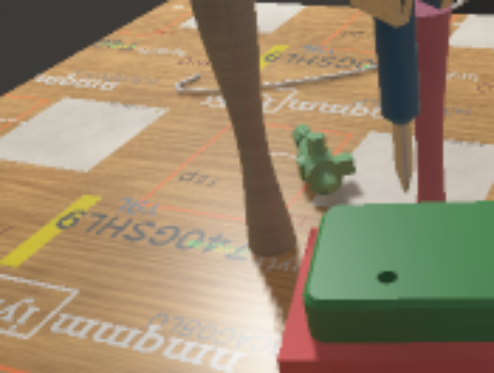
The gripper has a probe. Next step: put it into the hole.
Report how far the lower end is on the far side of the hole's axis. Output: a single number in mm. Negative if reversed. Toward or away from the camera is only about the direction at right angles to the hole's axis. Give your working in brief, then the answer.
Lower end at (406, 193), hole at (387, 277)
Gap along the axis ≈ 29.5 mm
Pushed straight in, it lands at (411, 291)
Its miss has a component of 16.4 px to the near side
Scale that way ≈ 2.23 px/mm
Offset = 16.4 / 2.23 = 7.4 mm
Answer: -7.4
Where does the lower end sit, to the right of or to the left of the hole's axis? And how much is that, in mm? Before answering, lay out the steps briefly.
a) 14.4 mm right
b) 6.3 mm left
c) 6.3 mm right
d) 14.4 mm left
Lower end at (406, 193), hole at (387, 277)
Gap along the axis ≈ 29.5 mm
Pushed straight in, it lands at (411, 291)
Its miss has a component of 23.4 px right
Scale that way ≈ 3.7 px/mm
Offset = 23.4 / 3.7 = 6.3 mm
Answer: c
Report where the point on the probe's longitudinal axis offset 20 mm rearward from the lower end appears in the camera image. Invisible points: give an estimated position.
(400, 113)
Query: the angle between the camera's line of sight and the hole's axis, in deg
54
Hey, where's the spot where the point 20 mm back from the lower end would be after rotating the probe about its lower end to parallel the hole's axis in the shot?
(401, 112)
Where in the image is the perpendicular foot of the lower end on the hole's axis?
(379, 180)
